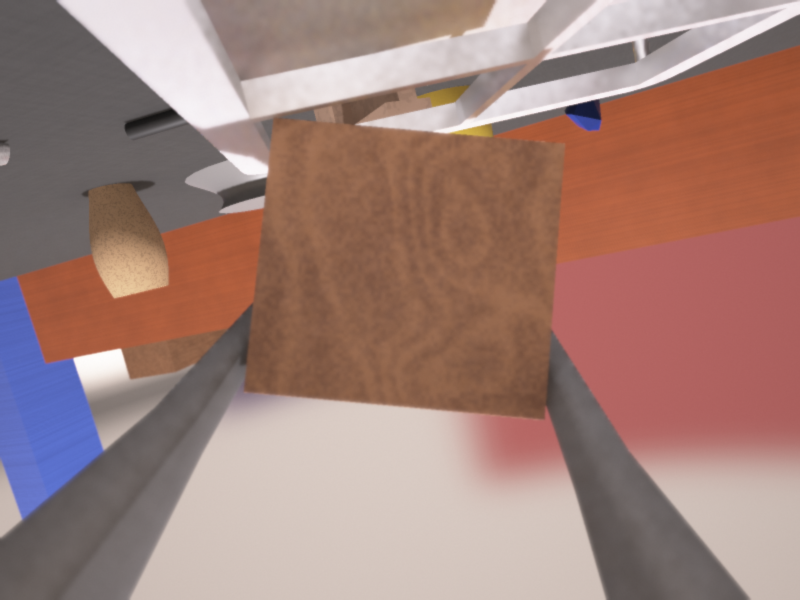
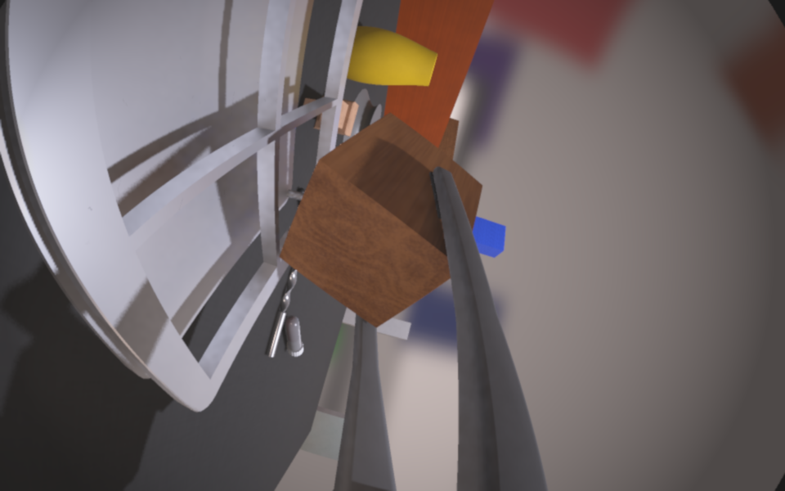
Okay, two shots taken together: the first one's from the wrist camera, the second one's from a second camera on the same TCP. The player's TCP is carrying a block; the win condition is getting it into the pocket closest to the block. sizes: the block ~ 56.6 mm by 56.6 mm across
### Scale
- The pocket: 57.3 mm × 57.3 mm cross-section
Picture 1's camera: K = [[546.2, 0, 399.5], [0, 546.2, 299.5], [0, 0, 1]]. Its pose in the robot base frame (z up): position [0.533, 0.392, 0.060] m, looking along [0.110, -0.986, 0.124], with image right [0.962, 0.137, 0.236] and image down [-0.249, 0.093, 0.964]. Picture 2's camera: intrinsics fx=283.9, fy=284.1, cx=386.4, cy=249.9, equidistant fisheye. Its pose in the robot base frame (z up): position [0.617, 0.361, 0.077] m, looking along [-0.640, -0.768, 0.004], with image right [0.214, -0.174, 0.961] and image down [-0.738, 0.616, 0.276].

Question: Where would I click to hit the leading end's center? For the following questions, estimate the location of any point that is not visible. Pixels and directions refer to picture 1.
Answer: (415, 173)

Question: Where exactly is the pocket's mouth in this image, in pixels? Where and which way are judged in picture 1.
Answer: (380, 124)

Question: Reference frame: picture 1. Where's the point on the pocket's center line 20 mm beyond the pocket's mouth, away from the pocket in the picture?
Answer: (398, 202)

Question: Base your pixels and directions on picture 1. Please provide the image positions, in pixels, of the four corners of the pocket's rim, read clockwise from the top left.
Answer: (252, 122), (528, 63), (460, 125), (277, 166)

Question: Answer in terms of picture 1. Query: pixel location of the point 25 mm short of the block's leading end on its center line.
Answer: (405, 274)

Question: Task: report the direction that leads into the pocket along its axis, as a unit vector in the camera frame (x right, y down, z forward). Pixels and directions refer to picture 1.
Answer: [-0.24, -0.96, -0.12]

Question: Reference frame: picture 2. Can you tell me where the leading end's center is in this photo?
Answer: (333, 181)

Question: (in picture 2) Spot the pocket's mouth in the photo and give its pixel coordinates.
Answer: (307, 176)

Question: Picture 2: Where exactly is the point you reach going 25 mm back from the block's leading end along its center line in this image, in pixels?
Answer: (380, 216)

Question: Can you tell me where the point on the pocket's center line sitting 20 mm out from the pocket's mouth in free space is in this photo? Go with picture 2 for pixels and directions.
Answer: (348, 187)

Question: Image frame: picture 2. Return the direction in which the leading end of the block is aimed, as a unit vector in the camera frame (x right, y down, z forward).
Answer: [-0.79, -0.60, -0.11]

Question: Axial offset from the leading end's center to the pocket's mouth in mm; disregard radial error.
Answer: 14.4 mm

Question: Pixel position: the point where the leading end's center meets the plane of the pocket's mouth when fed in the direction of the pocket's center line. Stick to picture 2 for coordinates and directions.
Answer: (302, 173)

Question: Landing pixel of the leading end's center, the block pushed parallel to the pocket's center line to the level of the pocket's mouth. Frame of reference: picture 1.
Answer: (401, 114)

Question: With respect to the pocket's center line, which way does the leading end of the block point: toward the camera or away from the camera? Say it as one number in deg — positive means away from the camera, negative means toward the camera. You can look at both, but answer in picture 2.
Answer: -3

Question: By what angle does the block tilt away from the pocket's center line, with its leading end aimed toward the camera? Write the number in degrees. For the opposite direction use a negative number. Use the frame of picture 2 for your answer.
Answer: 3

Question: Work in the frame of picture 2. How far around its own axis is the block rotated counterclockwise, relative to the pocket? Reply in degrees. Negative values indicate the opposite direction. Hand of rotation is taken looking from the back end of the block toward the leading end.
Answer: 7

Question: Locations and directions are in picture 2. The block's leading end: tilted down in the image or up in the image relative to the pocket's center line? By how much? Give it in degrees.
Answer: Up, 22°

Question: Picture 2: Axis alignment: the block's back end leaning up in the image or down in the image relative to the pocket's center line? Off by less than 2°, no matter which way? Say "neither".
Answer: Down

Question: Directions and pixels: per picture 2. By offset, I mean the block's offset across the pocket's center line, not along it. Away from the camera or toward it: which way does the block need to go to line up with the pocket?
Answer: away

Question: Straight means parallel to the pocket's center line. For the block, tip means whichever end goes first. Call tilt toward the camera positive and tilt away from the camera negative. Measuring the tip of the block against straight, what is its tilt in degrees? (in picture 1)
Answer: -12°

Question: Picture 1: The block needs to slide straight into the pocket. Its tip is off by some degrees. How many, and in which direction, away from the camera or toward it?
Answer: 12 degrees, away from the camera.
